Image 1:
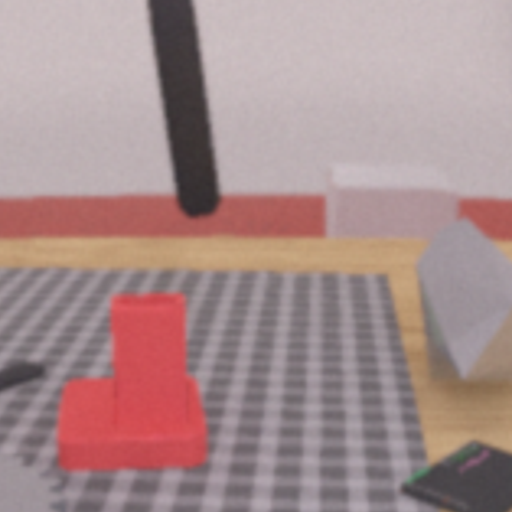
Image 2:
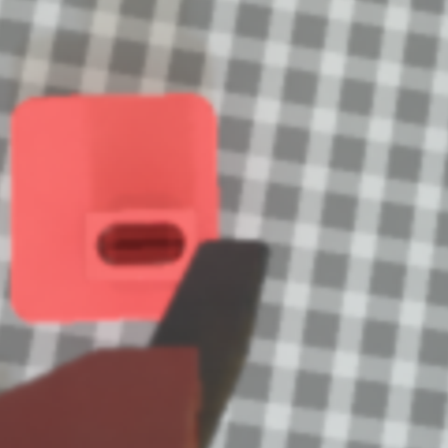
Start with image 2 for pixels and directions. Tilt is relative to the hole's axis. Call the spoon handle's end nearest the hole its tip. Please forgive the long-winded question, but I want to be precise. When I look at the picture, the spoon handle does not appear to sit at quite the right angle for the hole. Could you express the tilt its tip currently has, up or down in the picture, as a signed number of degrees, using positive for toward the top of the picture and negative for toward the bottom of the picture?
+11.8°
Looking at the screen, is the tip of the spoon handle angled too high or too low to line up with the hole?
Too high
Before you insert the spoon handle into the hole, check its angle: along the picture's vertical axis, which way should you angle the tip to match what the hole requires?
Down
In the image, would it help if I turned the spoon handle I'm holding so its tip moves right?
No
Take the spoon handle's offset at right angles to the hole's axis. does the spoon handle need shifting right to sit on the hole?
no
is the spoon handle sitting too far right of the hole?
yes
